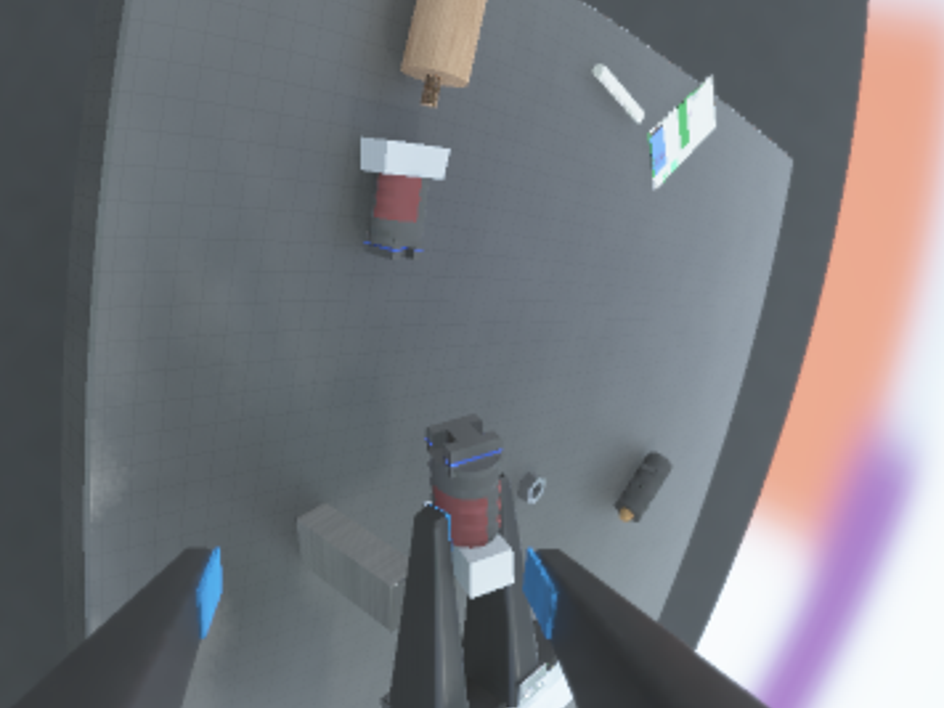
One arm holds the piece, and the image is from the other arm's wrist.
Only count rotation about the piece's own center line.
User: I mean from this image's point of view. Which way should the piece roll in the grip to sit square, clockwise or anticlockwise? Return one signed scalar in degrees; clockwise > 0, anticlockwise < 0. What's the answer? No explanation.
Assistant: -20.1
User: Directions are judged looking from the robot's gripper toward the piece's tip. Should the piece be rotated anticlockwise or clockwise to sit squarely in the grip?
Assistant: clockwise
